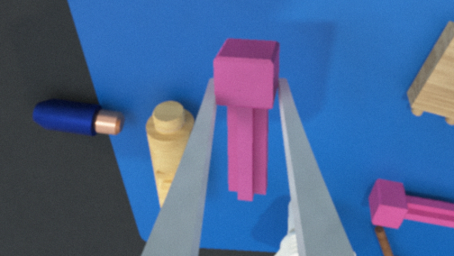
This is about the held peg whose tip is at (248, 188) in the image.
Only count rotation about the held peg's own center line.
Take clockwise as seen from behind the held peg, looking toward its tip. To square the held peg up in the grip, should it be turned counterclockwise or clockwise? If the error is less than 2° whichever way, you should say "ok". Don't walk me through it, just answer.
counterclockwise
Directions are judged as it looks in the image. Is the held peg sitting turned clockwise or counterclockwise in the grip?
clockwise
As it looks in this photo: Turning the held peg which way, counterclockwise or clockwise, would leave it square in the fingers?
counterclockwise
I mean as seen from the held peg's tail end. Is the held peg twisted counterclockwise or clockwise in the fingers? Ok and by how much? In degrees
clockwise, 9.6°
